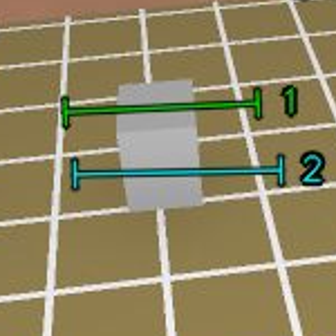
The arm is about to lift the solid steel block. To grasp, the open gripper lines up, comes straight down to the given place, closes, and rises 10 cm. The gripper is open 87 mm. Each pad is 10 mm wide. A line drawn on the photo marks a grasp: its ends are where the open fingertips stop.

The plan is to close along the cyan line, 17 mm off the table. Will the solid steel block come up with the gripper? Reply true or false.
true
